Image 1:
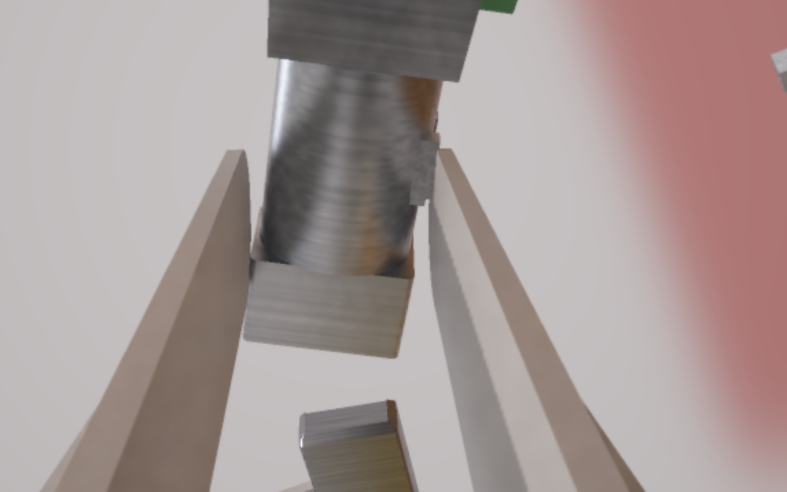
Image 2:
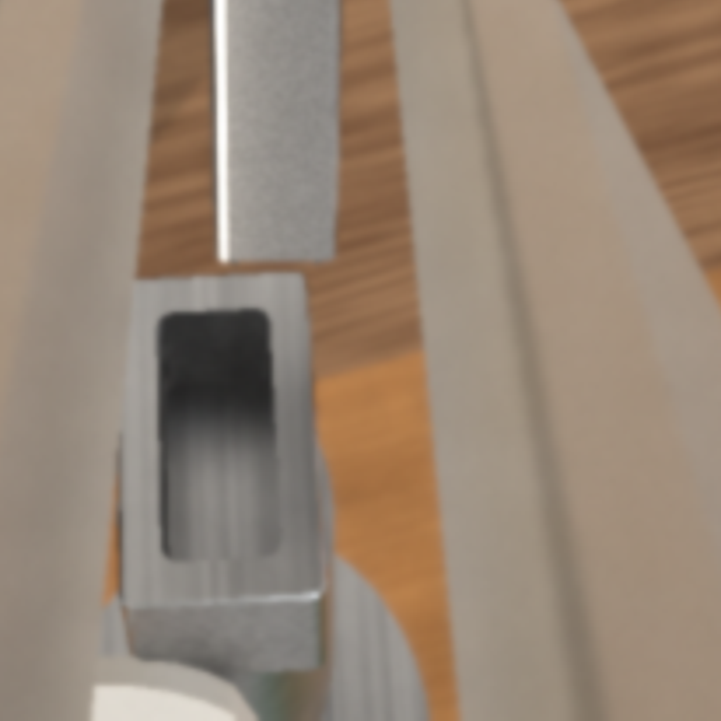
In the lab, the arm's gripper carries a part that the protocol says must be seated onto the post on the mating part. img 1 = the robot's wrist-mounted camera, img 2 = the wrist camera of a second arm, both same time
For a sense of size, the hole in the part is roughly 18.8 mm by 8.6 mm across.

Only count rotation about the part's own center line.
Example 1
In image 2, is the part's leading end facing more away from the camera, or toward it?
toward
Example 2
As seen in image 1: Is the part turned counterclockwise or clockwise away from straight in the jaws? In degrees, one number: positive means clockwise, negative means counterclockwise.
3
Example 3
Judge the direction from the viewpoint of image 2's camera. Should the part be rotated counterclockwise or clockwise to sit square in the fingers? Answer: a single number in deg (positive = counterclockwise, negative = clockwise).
-3
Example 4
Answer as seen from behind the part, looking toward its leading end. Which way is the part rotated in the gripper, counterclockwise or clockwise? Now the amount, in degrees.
clockwise, 3°
